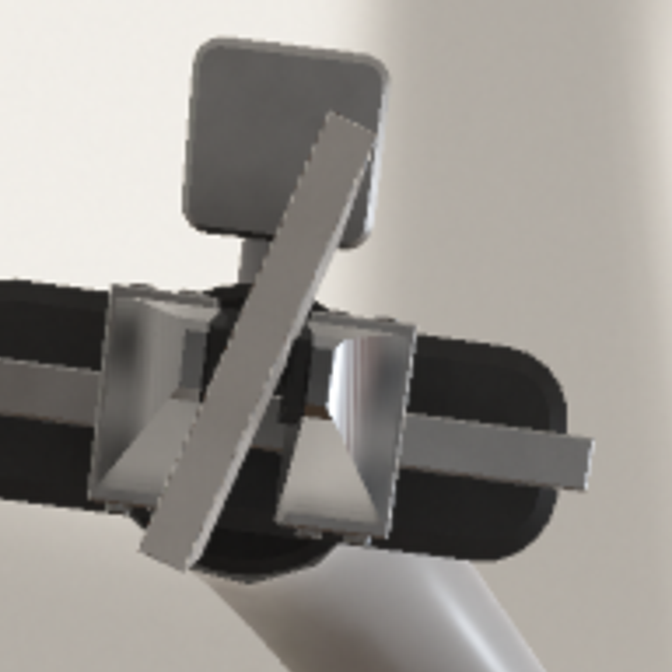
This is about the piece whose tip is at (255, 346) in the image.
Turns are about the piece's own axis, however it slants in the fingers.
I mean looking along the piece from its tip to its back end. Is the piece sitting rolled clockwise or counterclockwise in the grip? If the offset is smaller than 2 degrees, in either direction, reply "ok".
Clockwise
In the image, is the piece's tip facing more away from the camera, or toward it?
Toward
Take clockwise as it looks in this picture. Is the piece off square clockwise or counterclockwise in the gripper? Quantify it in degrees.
Clockwise, 17 degrees
